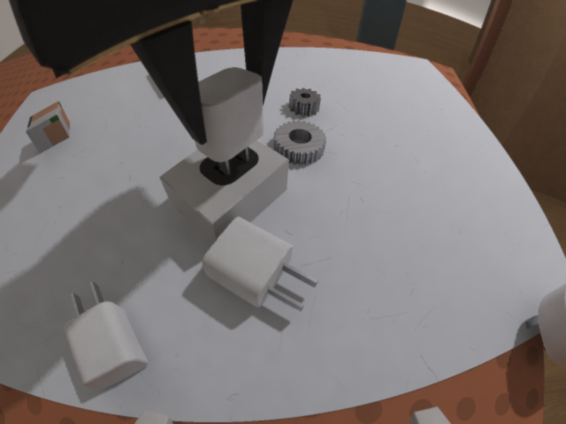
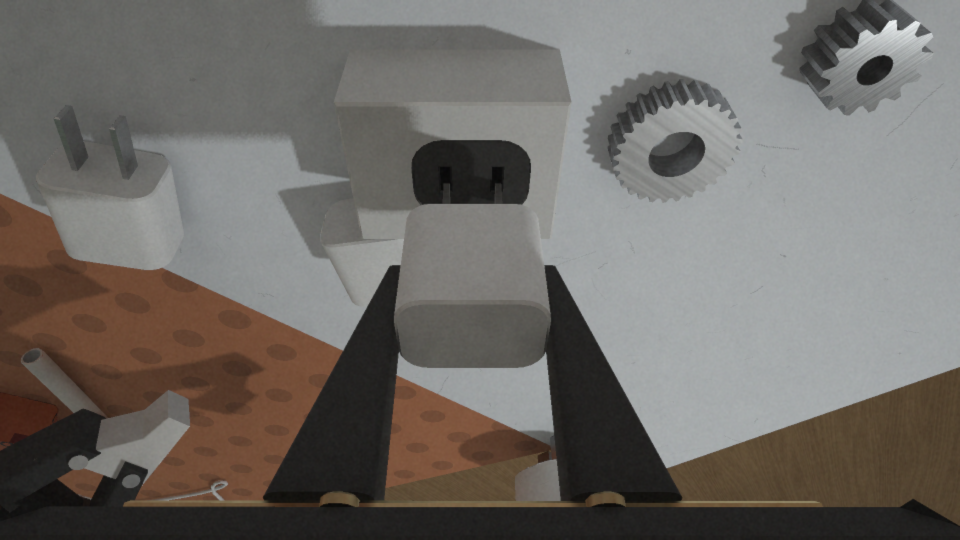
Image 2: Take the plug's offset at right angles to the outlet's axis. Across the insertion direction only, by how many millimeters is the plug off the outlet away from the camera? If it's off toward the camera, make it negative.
+3.8 mm
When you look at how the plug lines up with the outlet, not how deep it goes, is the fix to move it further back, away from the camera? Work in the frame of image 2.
No
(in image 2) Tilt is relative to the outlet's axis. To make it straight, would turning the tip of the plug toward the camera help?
Yes
